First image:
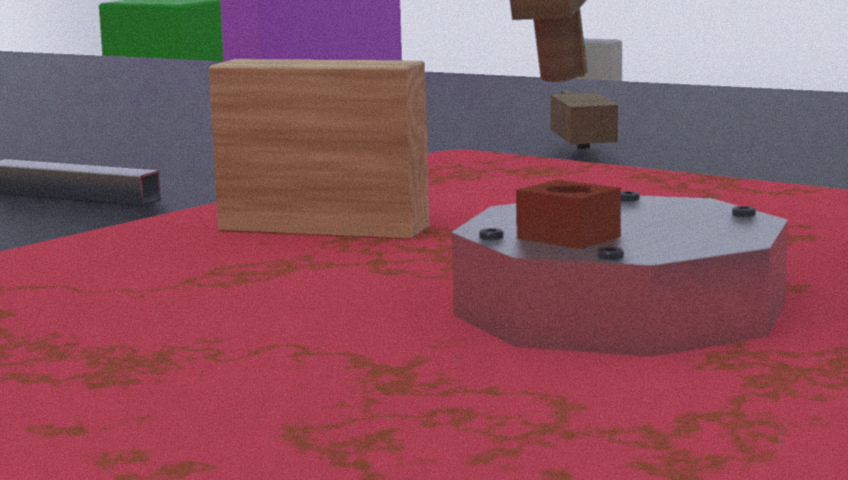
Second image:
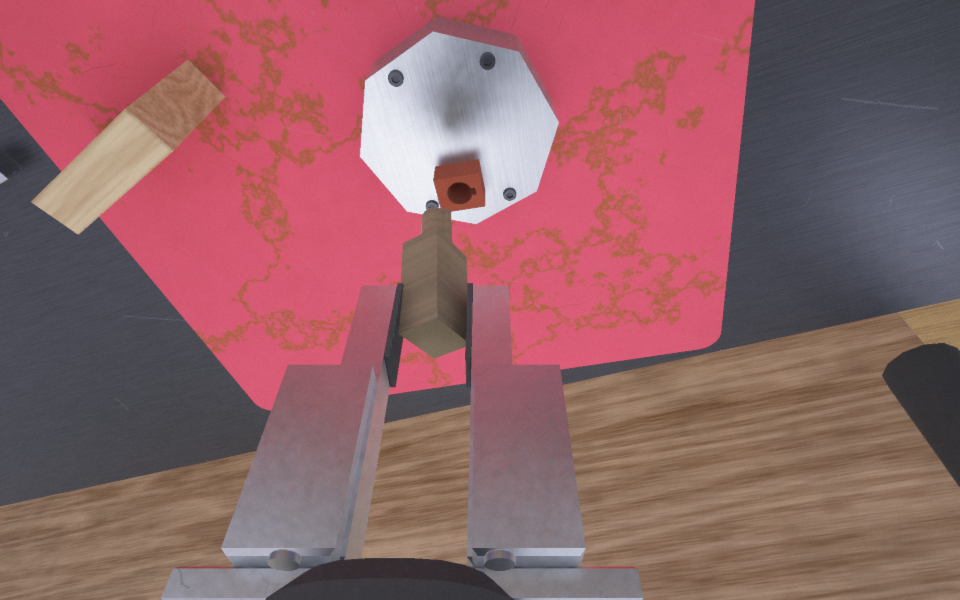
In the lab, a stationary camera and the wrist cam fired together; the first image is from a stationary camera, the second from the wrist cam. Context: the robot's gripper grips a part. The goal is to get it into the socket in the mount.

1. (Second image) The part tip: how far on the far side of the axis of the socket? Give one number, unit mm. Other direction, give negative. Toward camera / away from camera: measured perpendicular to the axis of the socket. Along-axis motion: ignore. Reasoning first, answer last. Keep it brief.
The second image: tip at [435, 216], socket at [459, 193]
The first image: tip at [560, 76], socket at [568, 188]
Let g be the gap along the axis, d the offset away from the second image's camera, and s the offset to the right in the second image
s ≈ -8.2 mm
In the second image it looks 8.4 mm out along the axis: 0.51 g + 0.86 d + 0.03 s = 8.4
In the first image it looks 25.1 mm out along the axis: 0.98 g - 0.11 d - 0.15 s = 25.1
Solving: g = 23.9 mm, d = -4.1 mm
So: -4.1

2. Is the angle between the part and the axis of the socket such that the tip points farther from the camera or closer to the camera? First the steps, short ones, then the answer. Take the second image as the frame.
If it were straight, the part would be seen about 33° from end-on
It's seen about 44° from end-on
Its tail end leans 44 - 33 = 11° farther from the camera, so its tip points closer to the camera
So: Closer

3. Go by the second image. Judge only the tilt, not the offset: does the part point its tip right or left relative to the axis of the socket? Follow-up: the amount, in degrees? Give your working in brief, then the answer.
Tip at [435, 216]
50 mm back along its center line: [435, 338]
If it were straight, that would be at [422, 315]
The difference has a component of 14.5 px right
At about 3.55 px/mm, that's 14.5 / 3.55 = 4.1 mm
Its tail end leans asin(4.1 / 50) = 5° that way, so its tip points left
So: Left, 5°

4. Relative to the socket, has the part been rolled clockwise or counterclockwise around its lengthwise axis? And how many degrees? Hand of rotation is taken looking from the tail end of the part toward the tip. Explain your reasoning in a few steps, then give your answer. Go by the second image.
Across its tip, its midline runs from [423, 222] to [447, 210]
Matched to the socket, that would run from [421, 218] to [449, 214]
So it's rolled about 21° counterclockwise
So: Counterclockwise, 21°
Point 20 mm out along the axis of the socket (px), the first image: [567, 98]
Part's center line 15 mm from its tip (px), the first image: [552, 10]
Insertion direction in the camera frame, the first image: [0.03, 0.97, 0.22]
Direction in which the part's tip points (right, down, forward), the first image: [0.15, 0.91, 0.38]
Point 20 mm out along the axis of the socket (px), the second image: [457, 222]
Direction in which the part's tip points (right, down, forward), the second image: [-0.06, -0.80, 0.60]
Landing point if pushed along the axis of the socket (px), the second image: [439, 182]
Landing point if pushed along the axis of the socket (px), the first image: [561, 181]
